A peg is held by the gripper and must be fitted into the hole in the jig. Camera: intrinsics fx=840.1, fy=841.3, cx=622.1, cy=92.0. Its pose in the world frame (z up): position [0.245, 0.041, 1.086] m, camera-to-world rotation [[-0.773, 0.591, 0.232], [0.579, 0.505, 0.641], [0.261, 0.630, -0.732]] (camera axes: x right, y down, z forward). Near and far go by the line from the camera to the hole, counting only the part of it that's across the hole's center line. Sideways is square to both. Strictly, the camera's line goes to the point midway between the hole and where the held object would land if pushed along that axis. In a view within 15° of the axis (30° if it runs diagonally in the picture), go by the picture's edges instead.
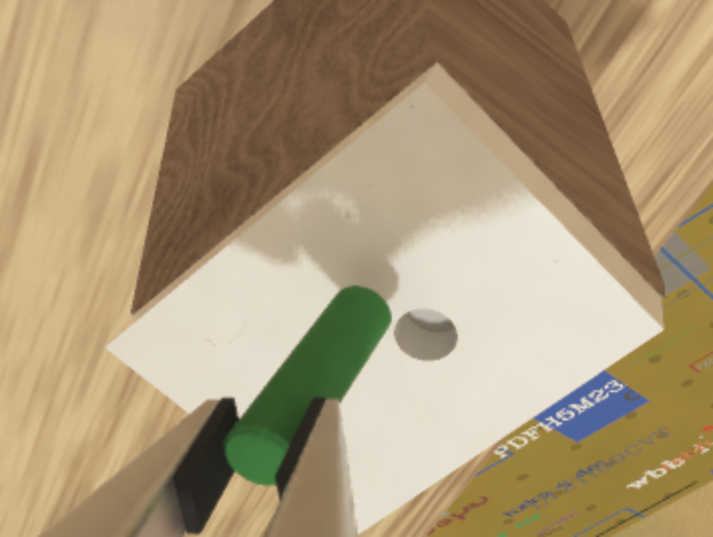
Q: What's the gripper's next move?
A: Swing the peg's rear end 8° right and 4° closer to the camera, pivoting on its tip. Move the peg 13.4 mm right and 6.3 mm farther from the camera. Then push it straight in.

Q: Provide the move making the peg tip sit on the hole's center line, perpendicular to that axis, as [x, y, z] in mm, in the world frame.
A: [-0.5, 13.5, 6.1]

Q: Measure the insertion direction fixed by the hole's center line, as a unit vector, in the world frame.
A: [0.00, 0.41, -0.91]
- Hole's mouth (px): (425, 335)
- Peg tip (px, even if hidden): (363, 309)
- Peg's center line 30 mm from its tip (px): (284, 421)
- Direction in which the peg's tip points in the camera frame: [0.15, -0.37, 0.92]
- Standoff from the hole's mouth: 6.5 mm
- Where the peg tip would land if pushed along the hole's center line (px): (373, 289)
